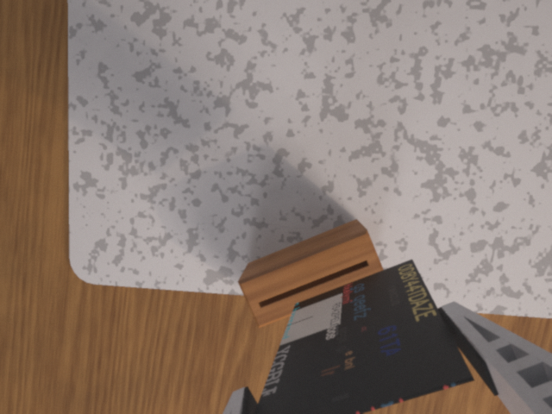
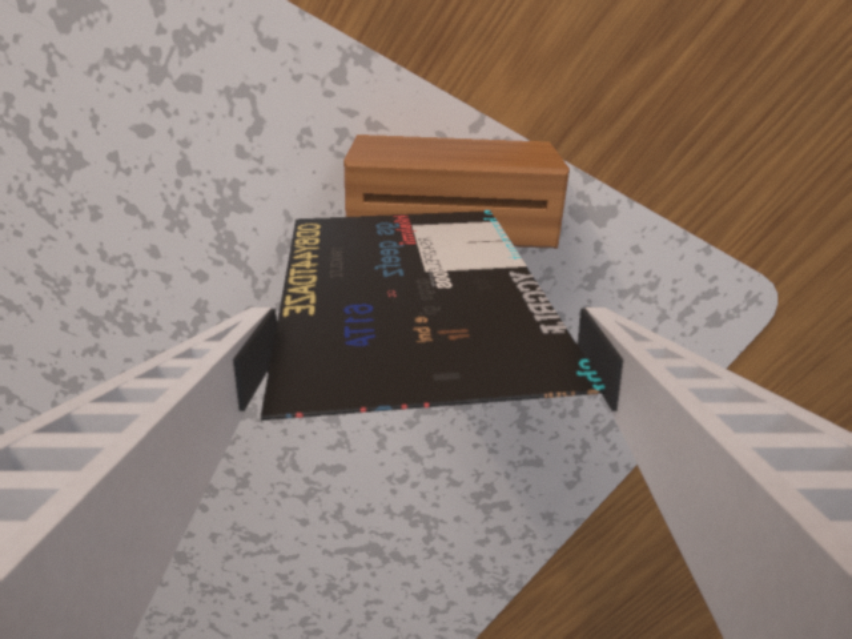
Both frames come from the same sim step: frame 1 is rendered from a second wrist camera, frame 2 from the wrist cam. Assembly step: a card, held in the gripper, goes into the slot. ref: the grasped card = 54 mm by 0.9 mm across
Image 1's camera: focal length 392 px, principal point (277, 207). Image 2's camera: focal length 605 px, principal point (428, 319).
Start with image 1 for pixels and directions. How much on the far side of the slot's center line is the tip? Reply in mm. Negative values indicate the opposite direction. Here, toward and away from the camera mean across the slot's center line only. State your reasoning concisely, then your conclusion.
Image 1: tip at (352, 282), slot at (312, 284)
Image 2: tip at (394, 215), slot at (455, 201)
Let g be the gap along the axis, d the offset away from image 1's camera, and s the offset to the right in image 1
s ≈ 17.4 mm
In image 1 it looks 0.5 mm out along the axis: 0.3 g + 0.94 d - 0.14 s = 0.5
In image 2 it looks 1.7 mm out along the axis: 0.3 g - 0.9 d - 0.31 s = 1.7
Solving: g = 16.9 mm, d = -2.3 mm
Answer: -2.3
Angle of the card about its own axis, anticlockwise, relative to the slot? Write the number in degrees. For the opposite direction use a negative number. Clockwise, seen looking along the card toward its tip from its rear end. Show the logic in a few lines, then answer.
Across its tip, its midline runs from (298, 303) to (409, 261)
Matched to the slot, that would run from (297, 301) to (410, 263)
So it's rolled about 2° anticlockwise
Answer: 2
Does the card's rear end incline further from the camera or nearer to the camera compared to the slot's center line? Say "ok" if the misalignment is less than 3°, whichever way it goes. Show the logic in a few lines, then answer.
Tip at (352, 282)
50 mm back along its center line: (351, 337)
If it were straight, that would be at (372, 332)
The difference has a component of 1.7 px further from the camera
At about 3.15 px/mm, that's 1.7 / 3.15 = 0.5 mm
Its rear end leans asin(0.5 / 50) = 1° that way, so its tip points nearer to the camera
Answer: ok
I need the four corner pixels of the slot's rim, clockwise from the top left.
(258, 302), (366, 260), (368, 265), (260, 307)
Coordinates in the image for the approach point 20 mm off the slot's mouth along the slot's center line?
(313, 298)
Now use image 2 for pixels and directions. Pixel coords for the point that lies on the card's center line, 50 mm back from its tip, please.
(413, 298)
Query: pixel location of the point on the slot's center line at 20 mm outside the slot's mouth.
(458, 224)
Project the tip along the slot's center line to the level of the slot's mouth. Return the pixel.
(397, 197)
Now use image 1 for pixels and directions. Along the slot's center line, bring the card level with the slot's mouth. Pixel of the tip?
(347, 272)
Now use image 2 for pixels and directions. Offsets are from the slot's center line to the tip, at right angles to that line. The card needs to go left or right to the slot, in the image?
Right
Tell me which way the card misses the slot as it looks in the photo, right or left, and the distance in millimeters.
Left, 17.5 millimeters
